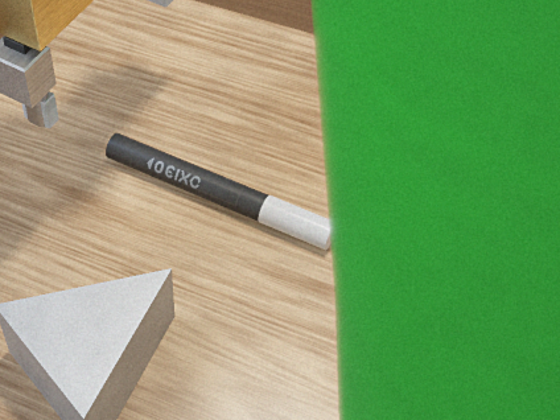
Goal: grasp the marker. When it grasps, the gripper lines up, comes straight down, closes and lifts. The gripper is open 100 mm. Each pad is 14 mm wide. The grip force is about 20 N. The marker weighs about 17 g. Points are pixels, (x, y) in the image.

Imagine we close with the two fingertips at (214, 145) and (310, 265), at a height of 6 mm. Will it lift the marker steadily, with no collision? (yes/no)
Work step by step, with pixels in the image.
Way in: clear.
The fingers overlap it by 10 mm from their tips.
Width at the pads: 34 mm
Once gripped, the pads press on it head-on.
Weight: about 17 g
Center of mass: (217, 189), 31 mm horizontally from the middle of where it's gripped
The pads can hold that.
Answer: yes
